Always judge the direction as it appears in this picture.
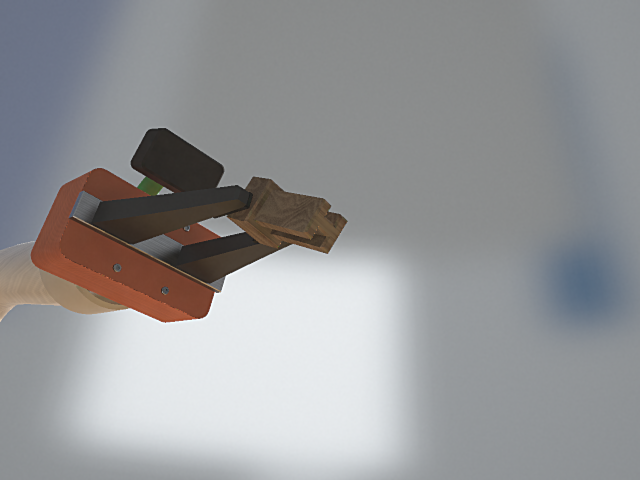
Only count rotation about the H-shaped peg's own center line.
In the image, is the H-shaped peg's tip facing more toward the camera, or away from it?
toward

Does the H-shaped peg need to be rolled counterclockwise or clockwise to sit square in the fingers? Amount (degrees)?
6.1 degrees counterclockwise
